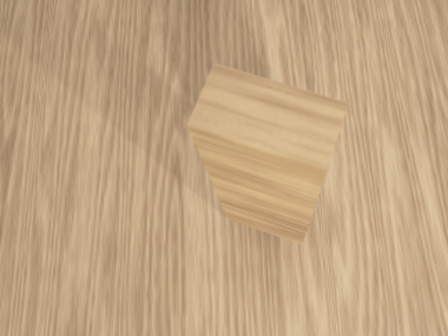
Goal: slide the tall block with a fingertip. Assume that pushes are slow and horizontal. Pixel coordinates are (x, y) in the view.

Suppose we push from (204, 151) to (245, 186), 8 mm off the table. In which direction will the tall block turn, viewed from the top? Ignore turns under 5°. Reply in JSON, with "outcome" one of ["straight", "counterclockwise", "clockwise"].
{"outcome": "straight"}
